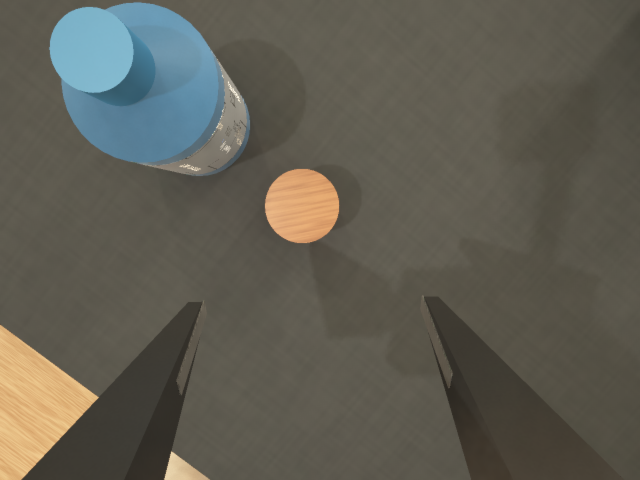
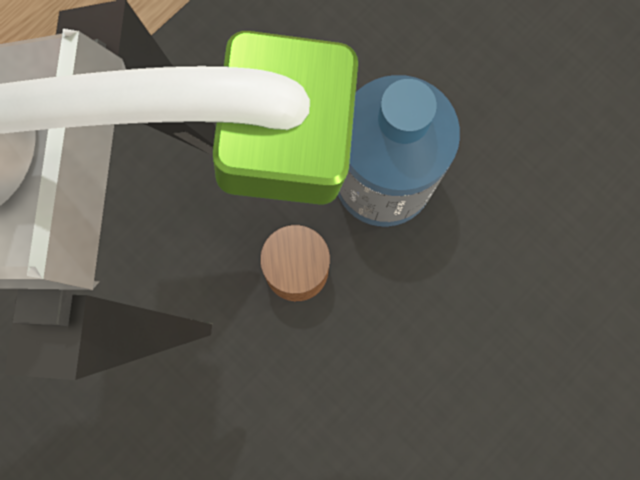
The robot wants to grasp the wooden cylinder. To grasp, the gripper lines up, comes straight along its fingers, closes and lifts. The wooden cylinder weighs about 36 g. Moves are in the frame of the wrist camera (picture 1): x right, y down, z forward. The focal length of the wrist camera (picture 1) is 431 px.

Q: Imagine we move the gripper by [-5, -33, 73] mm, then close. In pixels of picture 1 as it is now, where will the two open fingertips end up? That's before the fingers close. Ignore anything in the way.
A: [231, 229] and [381, 226]

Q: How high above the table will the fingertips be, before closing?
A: 44 mm

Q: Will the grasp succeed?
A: No.

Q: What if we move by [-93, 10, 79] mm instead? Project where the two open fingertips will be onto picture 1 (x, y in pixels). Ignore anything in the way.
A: [81, 302] and [229, 298]

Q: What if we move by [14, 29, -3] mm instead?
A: [239, 383] and [458, 378]

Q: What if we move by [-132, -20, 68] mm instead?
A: [0, 251] and [155, 248]

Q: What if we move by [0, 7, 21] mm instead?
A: [218, 315] and [409, 311]
